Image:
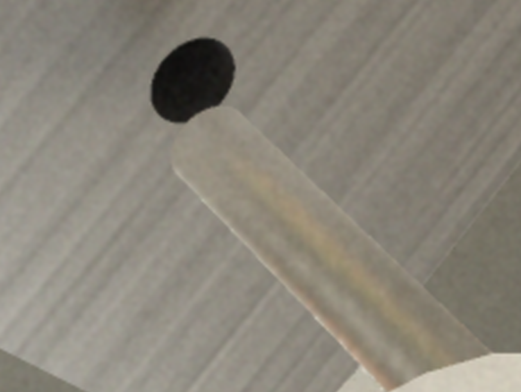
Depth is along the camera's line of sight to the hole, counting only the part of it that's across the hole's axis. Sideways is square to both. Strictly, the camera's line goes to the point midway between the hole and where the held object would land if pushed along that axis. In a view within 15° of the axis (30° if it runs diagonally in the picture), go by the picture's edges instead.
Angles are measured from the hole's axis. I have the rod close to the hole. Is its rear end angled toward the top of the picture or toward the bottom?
Bottom

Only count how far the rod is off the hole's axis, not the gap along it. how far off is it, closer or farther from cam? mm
closer, 1.4 mm

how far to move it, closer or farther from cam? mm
farther, 1.4 mm

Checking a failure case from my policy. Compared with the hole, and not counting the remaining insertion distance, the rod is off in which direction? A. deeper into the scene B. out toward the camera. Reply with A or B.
B

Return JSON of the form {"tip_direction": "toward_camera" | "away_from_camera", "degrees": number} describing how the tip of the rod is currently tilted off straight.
{"tip_direction": "toward_camera", "degrees": 3}

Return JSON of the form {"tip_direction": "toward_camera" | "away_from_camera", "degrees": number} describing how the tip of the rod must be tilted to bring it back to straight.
{"tip_direction": "away_from_camera", "degrees": 3}

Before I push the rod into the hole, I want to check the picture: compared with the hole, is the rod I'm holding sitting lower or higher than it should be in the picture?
lower
